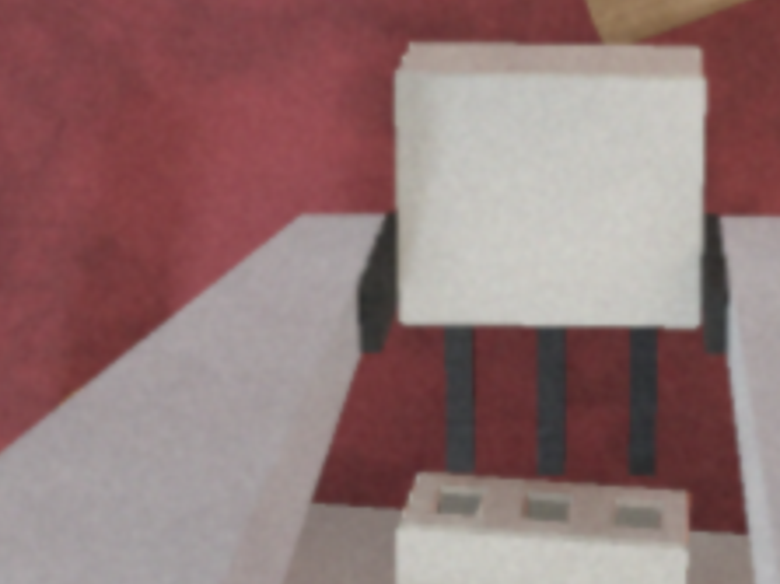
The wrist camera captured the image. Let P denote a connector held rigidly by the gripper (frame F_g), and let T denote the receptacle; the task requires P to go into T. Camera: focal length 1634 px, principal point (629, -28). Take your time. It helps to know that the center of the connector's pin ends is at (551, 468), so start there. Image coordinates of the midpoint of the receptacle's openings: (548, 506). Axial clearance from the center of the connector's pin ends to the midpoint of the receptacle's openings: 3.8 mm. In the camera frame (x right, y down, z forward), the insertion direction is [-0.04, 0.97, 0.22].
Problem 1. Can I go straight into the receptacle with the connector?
Not yet. Twist the connector 4 deg clockwise, as seen from its rear end. Then guide it straight in.
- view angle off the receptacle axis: 59 deg
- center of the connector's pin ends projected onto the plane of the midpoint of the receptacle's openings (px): (550, 506)
